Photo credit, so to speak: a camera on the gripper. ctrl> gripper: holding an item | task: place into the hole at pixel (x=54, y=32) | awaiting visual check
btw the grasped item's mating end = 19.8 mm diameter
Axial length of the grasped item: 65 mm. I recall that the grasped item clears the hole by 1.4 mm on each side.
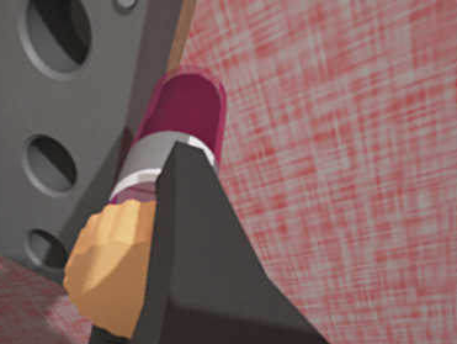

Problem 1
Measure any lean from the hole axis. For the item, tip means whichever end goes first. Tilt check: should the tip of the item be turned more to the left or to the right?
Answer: right

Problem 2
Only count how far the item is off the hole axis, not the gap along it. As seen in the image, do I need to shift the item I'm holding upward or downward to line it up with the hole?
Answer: upward

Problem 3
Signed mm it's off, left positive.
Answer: -48.0 mm

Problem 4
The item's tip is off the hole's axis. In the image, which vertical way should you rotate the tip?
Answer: Down

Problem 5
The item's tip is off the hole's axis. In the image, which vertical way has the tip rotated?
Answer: Up

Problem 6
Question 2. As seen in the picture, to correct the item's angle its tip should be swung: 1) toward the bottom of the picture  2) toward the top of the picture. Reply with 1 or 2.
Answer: 1
